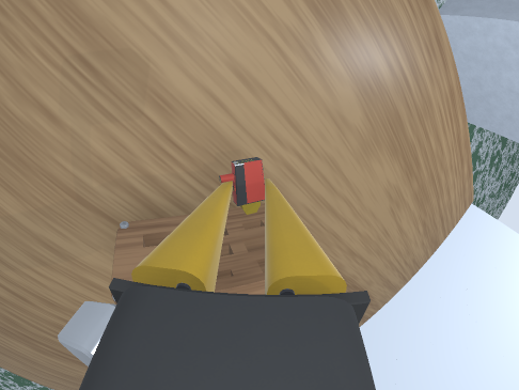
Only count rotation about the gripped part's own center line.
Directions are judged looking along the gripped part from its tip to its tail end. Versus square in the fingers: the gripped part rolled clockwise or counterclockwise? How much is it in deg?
24° clockwise

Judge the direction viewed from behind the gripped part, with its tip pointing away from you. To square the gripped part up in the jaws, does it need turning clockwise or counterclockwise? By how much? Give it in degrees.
24° clockwise

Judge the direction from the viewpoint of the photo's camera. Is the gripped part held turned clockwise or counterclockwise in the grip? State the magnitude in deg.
24° counterclockwise

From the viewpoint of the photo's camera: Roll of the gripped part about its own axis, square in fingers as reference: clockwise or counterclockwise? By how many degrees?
24° counterclockwise
